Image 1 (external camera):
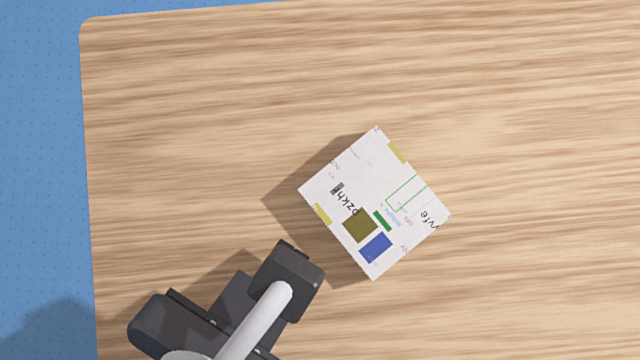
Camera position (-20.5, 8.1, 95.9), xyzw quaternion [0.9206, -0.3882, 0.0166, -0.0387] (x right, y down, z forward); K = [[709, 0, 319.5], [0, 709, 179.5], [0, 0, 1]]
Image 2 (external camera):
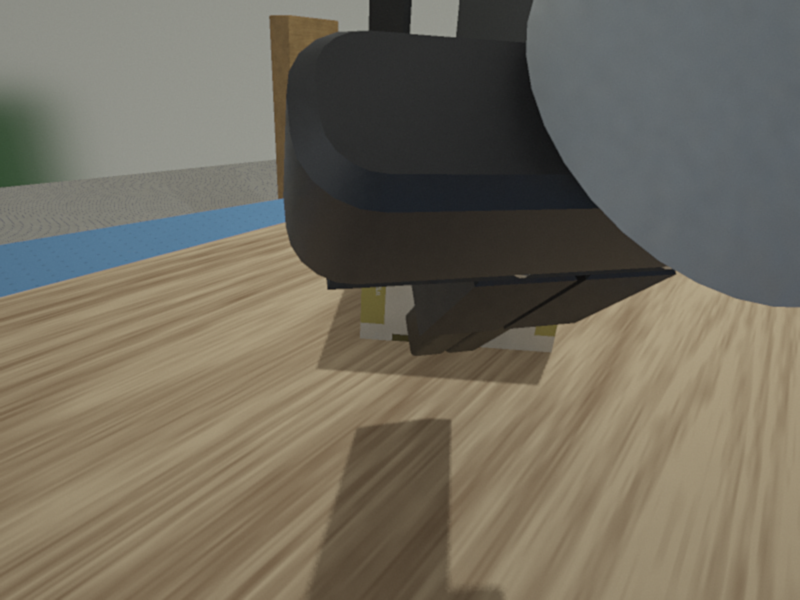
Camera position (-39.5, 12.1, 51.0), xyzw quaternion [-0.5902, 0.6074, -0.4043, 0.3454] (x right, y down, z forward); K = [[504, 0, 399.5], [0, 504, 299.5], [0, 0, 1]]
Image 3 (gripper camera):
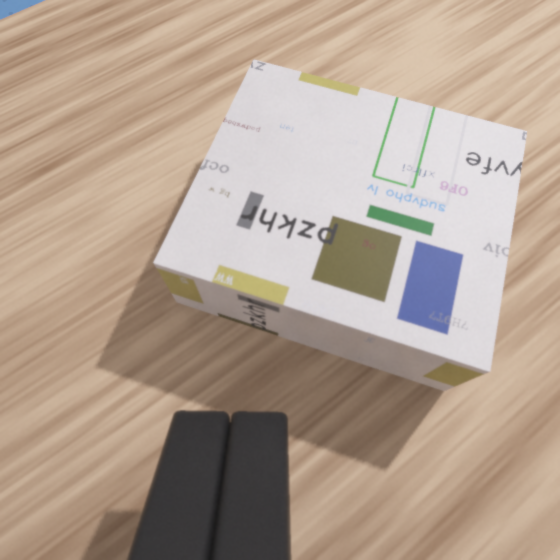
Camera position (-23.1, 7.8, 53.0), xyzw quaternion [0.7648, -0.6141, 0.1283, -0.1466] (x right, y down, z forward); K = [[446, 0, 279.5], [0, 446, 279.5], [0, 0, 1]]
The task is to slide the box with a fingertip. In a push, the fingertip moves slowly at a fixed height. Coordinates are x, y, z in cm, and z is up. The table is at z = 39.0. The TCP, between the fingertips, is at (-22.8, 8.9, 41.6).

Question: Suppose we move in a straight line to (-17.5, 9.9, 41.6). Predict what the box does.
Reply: It slides, and turns clockwise by about 15° (seen from above).
